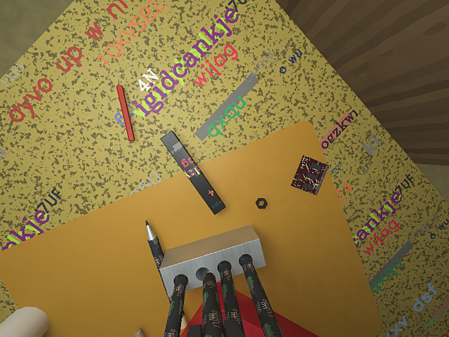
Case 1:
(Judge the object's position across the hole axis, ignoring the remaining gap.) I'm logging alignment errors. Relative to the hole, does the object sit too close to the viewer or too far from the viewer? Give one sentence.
It sits too close to the viewer.
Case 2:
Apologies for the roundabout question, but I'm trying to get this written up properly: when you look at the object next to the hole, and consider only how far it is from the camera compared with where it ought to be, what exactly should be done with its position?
Move it farther from the camera
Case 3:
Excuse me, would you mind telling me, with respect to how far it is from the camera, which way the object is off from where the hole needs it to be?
Too near the camera
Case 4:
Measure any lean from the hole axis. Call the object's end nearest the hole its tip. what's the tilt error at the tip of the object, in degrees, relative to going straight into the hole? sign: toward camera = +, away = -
-17°
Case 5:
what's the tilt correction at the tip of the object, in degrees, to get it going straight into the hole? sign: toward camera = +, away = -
+17°
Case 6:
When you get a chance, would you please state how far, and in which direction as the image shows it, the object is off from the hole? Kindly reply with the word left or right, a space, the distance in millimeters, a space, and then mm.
right 6.1 mm
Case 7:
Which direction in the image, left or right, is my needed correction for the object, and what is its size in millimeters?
Left, 6.1 mm
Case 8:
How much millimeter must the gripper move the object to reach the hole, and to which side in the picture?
6.1 mm to the left
